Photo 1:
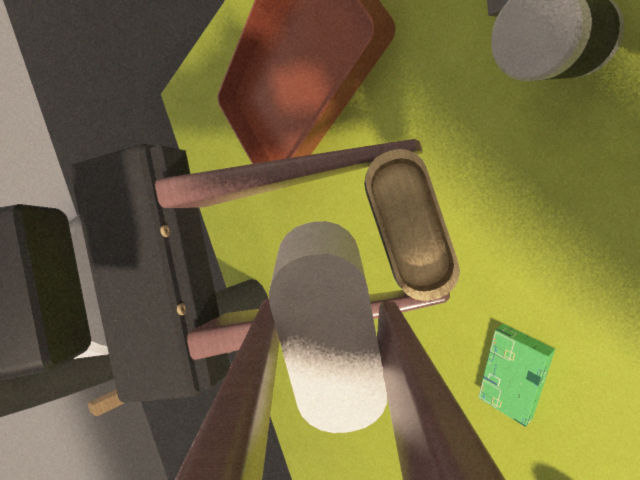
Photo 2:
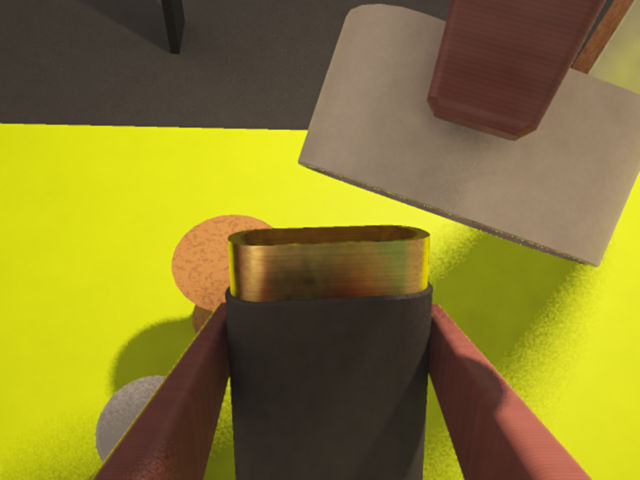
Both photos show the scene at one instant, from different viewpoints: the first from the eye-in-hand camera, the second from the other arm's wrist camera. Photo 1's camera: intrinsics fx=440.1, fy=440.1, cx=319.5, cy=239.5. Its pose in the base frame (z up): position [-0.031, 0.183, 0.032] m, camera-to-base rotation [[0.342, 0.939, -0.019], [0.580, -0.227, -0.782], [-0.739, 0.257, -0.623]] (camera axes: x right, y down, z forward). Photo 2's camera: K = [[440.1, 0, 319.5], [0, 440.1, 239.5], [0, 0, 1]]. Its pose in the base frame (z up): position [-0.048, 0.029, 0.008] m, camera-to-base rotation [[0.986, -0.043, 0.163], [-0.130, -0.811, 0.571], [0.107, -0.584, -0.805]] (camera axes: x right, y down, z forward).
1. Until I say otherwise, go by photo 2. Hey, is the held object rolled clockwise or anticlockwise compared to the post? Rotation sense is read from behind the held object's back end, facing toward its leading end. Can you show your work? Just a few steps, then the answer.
Across its leading end, its midline runs from (297, 163) to (581, 264)
Matched to the post, that would run from (298, 163) to (567, 260)
So it's rolled about 9° clockwise
Answer: Clockwise

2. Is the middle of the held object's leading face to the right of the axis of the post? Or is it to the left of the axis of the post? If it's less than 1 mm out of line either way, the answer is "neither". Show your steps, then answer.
Leading end at (441, 214), post at (330, 234)
Gap along the axis ≈ 9.6 mm
Pushed straight on, it lands at (438, 267)
Its miss has a component of 107.0 px to the right
Scale that way ≈ 4.75 px/mm
Offset = 107.0 / 4.75 = 22.5 mm
Answer: Right

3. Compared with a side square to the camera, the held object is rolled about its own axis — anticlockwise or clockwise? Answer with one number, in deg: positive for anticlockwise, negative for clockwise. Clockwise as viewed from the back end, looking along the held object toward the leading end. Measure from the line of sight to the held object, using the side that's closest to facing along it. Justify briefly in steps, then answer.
Across its leading end, its midline runs from (297, 163) to (581, 264)
Square to the camera, that would run from (304, 167) to (603, 270)
So it's rolled about 16° anticlockwise
Answer: 16

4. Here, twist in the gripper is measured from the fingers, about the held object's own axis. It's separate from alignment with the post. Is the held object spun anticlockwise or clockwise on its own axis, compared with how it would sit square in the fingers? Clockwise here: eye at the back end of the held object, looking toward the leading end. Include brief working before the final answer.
Across its leading end, its midline runs from (297, 163) to (581, 264)
Square in the fingers, that would run from (302, 166) to (599, 269)
So it's rolled about 13° anticlockwise
Answer: Anticlockwise

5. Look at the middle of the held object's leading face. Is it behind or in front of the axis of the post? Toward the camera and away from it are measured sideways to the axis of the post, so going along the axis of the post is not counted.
In front

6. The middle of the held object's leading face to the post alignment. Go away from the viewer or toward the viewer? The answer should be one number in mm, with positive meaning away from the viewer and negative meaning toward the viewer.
26.6

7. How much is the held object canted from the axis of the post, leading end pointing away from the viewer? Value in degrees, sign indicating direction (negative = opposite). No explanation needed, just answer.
-9

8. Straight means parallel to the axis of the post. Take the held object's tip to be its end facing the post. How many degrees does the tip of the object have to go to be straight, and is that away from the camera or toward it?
9°, away from the camera

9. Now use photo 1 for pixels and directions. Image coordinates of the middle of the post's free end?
(412, 225)

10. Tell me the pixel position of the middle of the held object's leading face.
(328, 303)

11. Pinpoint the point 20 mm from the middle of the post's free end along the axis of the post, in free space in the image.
(414, 225)

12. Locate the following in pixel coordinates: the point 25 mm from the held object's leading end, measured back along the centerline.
(330, 350)

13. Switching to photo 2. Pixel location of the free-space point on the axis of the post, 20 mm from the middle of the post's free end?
(330, 150)

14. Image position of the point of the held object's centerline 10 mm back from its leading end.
(462, 160)

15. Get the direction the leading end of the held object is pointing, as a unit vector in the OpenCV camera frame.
[-0.33, 0.94, 0.11]

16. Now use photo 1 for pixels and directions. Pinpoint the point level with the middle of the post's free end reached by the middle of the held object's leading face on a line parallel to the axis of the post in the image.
(332, 297)

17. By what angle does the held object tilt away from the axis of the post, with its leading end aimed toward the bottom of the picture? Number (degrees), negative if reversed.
-18

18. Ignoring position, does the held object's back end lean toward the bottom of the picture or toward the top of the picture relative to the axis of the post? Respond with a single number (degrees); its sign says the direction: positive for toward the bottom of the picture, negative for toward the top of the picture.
18

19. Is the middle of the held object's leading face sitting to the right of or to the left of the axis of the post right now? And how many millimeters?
Left, 25.3 mm

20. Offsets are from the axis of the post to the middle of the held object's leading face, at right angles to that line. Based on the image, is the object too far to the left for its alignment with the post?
Yes

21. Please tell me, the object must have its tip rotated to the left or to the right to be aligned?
To the right.

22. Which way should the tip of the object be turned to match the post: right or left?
Right
